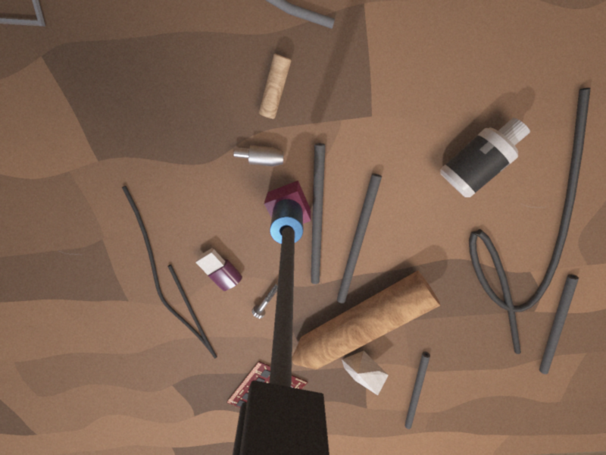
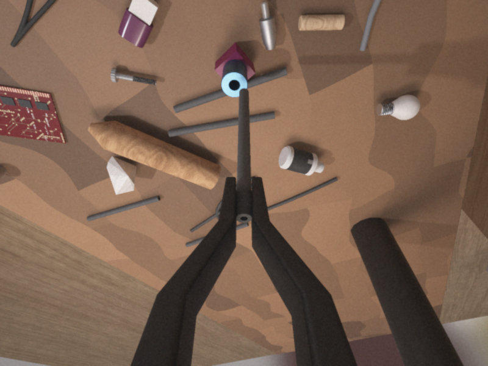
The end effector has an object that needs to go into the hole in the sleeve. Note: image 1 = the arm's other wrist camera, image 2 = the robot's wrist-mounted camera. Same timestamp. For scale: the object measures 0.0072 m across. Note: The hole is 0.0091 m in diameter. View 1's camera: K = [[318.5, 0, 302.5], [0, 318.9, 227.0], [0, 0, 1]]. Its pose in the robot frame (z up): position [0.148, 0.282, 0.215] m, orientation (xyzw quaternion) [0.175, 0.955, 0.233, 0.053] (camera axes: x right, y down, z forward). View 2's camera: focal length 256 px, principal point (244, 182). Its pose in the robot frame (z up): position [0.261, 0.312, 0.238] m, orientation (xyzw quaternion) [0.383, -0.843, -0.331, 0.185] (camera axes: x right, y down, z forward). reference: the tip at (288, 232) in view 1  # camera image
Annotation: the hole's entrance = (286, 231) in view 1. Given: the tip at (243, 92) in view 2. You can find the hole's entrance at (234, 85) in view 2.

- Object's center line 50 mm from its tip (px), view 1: (285, 294)
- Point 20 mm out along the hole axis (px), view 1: (285, 250)
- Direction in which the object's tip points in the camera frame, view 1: [-0.01, -0.53, 0.85]
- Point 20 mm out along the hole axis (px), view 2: (233, 98)
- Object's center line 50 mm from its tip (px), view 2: (243, 133)
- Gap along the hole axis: 12.9 mm
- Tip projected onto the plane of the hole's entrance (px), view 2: (243, 84)
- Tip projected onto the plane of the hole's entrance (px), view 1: (289, 221)

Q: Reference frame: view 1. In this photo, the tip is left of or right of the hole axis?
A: Right

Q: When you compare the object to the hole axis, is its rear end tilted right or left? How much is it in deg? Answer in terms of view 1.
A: 0°

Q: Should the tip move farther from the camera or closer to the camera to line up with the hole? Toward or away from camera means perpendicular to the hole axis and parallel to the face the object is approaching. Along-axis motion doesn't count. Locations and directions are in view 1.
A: Farther

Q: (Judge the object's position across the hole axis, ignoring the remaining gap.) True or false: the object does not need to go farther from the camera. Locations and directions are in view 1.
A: False
